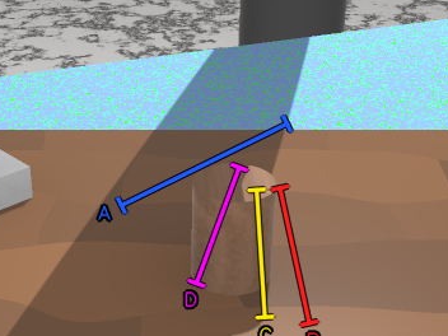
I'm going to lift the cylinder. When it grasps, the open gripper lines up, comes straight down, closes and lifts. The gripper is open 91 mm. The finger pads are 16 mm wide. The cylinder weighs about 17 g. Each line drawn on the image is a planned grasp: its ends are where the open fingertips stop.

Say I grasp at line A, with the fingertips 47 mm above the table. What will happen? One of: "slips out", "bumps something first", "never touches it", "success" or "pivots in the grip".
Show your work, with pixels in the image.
Open fingertips: [121, 205] and [287, 123]
Way in: clear.
Between the pads: nothing. They close 8 mm short of it.
Answer: never touches it
